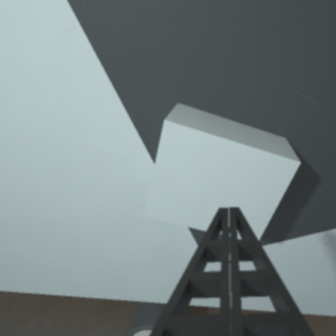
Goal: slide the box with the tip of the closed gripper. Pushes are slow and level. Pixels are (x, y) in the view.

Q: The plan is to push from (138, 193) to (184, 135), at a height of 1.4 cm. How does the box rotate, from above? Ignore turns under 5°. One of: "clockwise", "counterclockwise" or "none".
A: clockwise
